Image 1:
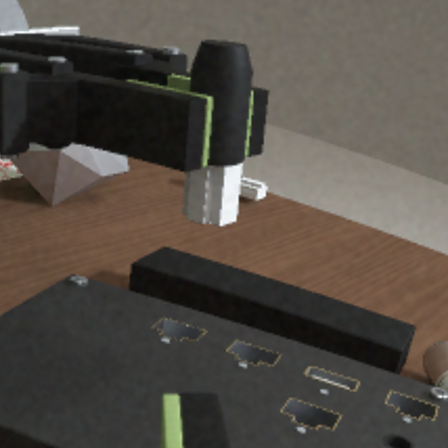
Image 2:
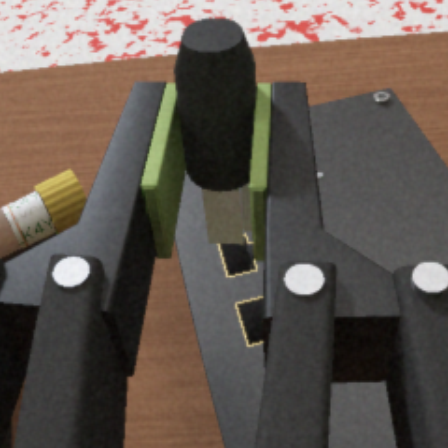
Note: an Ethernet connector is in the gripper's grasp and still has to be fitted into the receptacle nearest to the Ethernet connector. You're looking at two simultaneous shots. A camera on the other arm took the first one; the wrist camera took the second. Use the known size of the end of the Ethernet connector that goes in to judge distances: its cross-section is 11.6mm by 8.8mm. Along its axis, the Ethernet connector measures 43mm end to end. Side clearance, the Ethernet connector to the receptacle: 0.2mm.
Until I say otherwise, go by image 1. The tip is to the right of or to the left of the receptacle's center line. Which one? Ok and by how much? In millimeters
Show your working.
Tip at (209, 217), receptacle at (179, 329)
Gap along the axis ≈ 30.6 mm
Pushed straight in, it lands at (192, 329)
Its miss has a component of 13.0 px to the right
Scale that way ≈ 3.87 px/mm
Offset = 13.0 / 3.87 = 3.4 mm
So: 3.4 mm right

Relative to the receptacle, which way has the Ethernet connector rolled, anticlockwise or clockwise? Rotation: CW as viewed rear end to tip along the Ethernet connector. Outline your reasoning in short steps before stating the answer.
Across its tip, its midline runs from (190, 211) to (228, 224)
Matched to the receptacle, that would run from (187, 212) to (231, 222)
So it's rolled about 16° clockwise
So: clockwise

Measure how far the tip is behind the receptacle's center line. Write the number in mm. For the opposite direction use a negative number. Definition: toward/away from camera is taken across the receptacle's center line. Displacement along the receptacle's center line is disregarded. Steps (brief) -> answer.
Image 1: tip at (209, 217), receptacle at (179, 329)
Image 2: tip at (228, 222), receptacle at (257, 320)
Let g be the gap along the axis, d the offset away from image 1's camera, and s the offset to the right in image 1
s ≈ 3.3 mm
In image 1 it looks 28.0 mm out along the axis: 0.9 g + 0.43 d = 28.0
In image 2 it looks -2.3 mm across the axis (right is positive): -0.9 d - 0.44 s = -2.3
Solving: g = 30.7 mm, d = 0.9 mm
So: 0.9

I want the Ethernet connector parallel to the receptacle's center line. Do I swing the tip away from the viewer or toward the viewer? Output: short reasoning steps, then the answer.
If it were straight, the Ethernet connector would be seen about 73° from end-on
It's seen about 71° from end-on
Its rear end leans 73 - 71 = 2° toward the viewer, so its tip points away from the viewer
So: toward
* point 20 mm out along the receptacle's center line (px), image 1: (189, 257)
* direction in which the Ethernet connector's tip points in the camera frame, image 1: [-0.05, 0.83, 0.56]
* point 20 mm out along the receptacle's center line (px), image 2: (247, 264)
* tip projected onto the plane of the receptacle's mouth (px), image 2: (245, 313)
